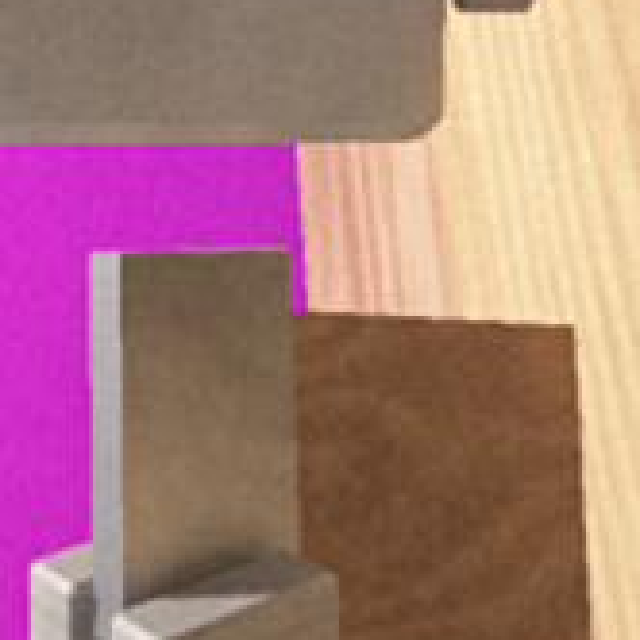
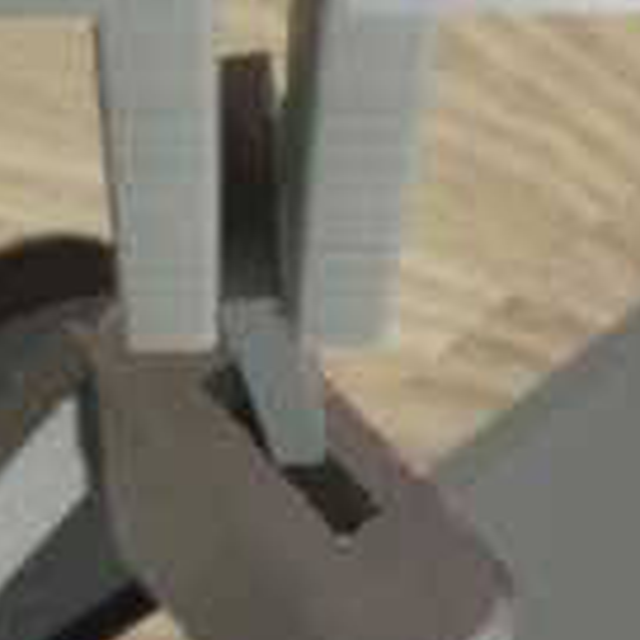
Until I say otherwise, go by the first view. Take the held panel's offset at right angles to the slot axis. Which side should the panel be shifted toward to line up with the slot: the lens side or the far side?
the lens side
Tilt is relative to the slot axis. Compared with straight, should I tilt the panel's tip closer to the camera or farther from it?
Closer to the camera.
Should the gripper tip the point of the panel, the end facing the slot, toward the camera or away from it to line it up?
Toward the camera
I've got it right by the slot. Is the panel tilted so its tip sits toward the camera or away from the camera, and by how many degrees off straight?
Tip away from the camera, 11.4°
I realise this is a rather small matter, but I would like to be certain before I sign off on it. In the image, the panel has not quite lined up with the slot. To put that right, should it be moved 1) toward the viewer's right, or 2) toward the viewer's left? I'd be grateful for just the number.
2
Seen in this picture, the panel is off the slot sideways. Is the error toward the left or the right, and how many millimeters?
Toward the right, 2.2 mm
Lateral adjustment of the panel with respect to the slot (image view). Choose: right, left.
Left
